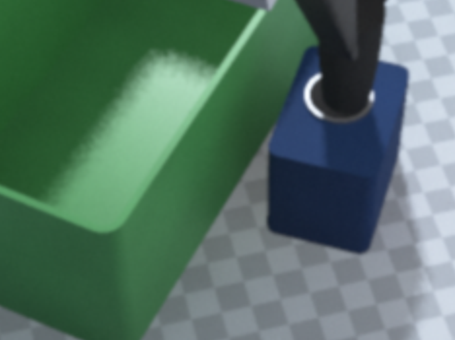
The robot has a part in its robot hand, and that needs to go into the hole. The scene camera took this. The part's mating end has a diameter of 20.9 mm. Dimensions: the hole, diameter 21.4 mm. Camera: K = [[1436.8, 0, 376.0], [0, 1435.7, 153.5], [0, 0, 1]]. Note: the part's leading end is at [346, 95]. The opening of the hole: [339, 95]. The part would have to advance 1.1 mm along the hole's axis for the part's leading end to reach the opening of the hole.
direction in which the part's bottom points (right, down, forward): [-0.07, 0.62, 0.78]
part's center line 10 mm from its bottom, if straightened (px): [347, 76]
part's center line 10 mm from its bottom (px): [347, 76]
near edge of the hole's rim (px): [337, 118]
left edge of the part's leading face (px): [321, 93]
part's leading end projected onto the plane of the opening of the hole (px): [345, 97]
